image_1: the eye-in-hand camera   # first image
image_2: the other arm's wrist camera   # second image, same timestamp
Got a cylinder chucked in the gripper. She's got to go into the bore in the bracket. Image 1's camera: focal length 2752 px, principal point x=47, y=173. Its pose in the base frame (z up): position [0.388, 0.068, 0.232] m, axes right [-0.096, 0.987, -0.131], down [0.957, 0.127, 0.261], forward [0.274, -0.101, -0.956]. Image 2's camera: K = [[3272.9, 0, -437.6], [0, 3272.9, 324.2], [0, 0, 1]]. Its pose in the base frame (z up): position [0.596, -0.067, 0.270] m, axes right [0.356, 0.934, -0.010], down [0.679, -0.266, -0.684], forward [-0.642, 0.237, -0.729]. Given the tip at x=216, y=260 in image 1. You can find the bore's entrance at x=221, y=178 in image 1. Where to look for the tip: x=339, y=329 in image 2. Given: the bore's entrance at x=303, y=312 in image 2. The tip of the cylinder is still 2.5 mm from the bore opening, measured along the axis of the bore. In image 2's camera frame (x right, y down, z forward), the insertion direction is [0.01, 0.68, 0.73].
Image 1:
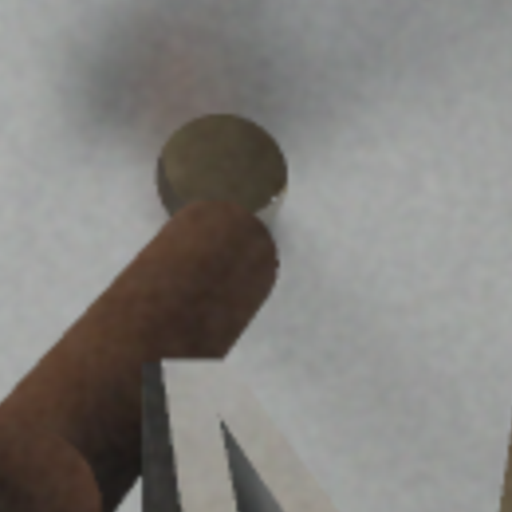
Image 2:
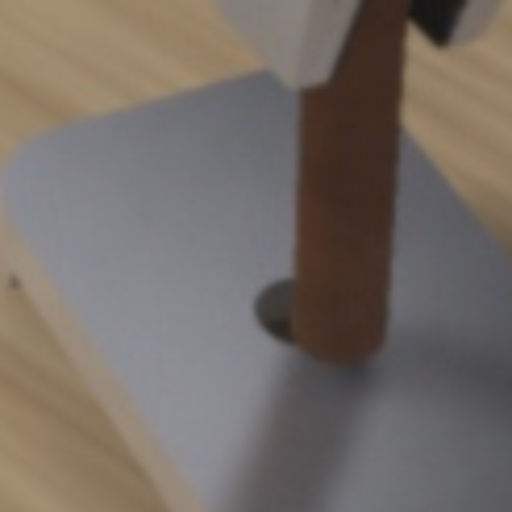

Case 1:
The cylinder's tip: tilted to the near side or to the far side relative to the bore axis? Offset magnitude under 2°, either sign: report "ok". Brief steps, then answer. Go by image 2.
If it were straight, the cylinder would be seen about 45° from end-on
It's seen about 40° from end-on
Its back end leans 45 - 40 = 5° to the near side, so its tip points to the far side
Final answer: far side
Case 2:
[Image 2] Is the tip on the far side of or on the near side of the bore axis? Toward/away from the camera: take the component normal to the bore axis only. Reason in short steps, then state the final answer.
Image 2: tip at x=339, y=329, bore at x=303, y=312
Image 1: tip at x=216, y=260, bore at x=221, y=178
Let g be the gap along the axis, d the offset away from image 2's camera, and s the offset to the right in image 2
s ≈ 3.3 mm
In image 2 it looks -0.7 mm out along the axis: 0.7 g + 0.71 d - 0.01 s = -0.7
In image 1 it looks 5.1 mm out along the axis: 0.27 g - 0.82 d + 0.5 s = 5.1
Solving: g = 2.5 mm, d = -3.4 mm
Final answer: near side
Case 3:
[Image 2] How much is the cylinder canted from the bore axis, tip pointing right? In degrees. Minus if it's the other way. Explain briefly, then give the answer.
Tip at x=339, y=329
30 mm back along its center line: x=351, y=83
If it were straight, that would be at x=401, y=69
The difference has a component of 45.6 px left
At about 13.01 px/mm, that's 45.6 / 13.01 = 3.5 mm
Its back end leans asin(3.5 / 30) = 7° that way, so its tip points right
Final answer: +7
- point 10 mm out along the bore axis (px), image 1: x=210, y=221
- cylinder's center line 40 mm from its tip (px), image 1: x=46, y=470
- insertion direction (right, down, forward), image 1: [0.13, -0.26, 0.96]
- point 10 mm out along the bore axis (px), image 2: x=321, y=231
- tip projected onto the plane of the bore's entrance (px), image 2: x=334, y=348
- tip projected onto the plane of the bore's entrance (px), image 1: x=219, y=249
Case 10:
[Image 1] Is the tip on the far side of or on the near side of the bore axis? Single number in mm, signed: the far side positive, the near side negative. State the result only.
+4.6
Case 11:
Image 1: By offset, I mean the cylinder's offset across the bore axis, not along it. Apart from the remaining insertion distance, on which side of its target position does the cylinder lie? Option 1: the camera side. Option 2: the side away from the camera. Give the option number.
2
